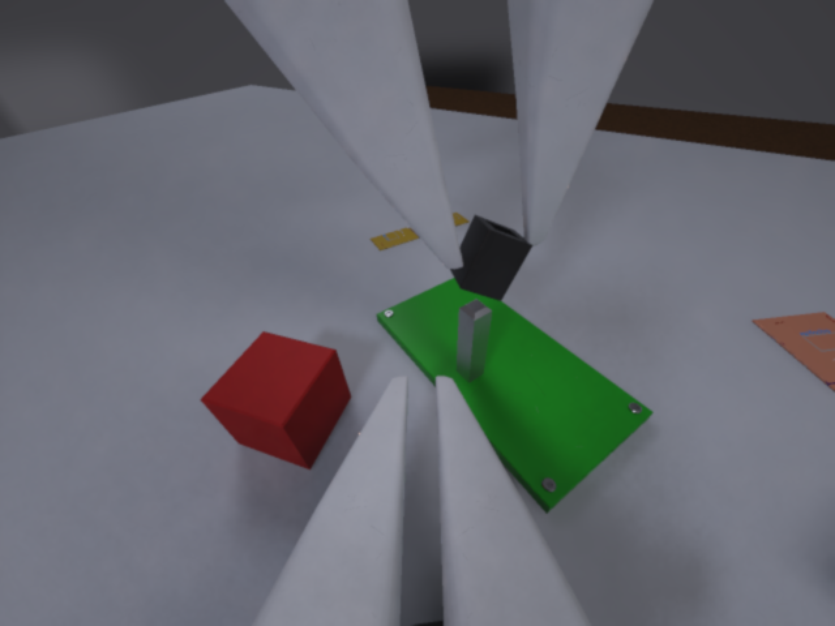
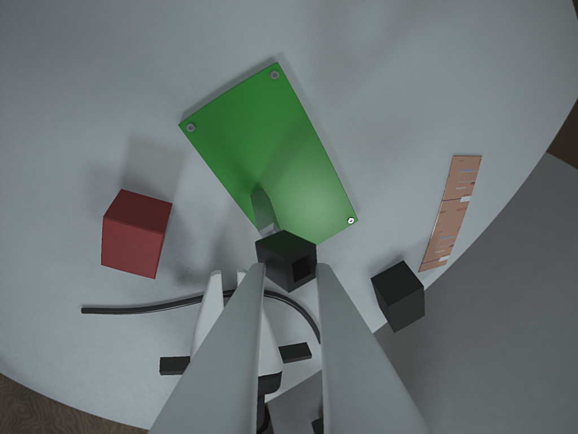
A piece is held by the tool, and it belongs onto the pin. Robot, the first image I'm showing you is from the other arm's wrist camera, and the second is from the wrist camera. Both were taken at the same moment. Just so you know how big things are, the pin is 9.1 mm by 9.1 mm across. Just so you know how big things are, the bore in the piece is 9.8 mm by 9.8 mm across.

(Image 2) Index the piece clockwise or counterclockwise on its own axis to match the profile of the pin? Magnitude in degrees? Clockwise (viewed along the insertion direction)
Counterclockwise, 28°

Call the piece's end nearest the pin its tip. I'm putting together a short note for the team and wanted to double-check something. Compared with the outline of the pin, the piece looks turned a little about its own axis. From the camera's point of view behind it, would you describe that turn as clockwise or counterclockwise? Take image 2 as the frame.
Clockwise
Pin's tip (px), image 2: [271, 235]
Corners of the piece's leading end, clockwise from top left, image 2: [254, 241], [284, 228], [287, 259], [259, 273]
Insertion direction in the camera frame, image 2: [-0.22, -0.52, 0.83]
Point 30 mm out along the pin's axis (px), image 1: [482, 237]

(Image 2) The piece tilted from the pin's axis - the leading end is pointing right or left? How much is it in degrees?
Left, 27°

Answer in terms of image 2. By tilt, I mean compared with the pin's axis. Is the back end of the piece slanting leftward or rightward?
It slants rightward.
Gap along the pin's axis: 11.3 mm
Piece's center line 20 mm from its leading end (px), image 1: [500, 233]

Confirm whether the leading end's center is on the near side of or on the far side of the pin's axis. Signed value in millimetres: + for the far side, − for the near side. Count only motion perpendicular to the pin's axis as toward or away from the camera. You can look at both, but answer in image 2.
+0.6
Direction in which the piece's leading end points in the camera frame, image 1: [-0.37, 0.81, 0.45]
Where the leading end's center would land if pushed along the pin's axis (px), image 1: [472, 307]
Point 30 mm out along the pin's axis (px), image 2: [283, 276]
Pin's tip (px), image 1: [475, 305]
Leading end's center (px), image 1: [474, 284]
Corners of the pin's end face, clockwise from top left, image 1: [465, 305], [476, 299], [486, 306], [475, 312]
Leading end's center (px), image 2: [272, 251]

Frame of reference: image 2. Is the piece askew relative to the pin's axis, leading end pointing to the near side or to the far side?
Far side

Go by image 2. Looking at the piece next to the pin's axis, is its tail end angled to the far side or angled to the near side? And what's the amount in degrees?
Near side, 7°
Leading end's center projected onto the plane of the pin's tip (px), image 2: [268, 237]

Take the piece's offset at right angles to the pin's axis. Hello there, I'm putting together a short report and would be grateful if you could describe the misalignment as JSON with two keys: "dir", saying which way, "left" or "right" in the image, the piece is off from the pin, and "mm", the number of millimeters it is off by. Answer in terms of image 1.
{"dir": "left", "mm": 1.2}

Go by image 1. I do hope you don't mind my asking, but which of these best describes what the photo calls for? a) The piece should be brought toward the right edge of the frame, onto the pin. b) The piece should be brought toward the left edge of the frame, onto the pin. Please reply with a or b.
a
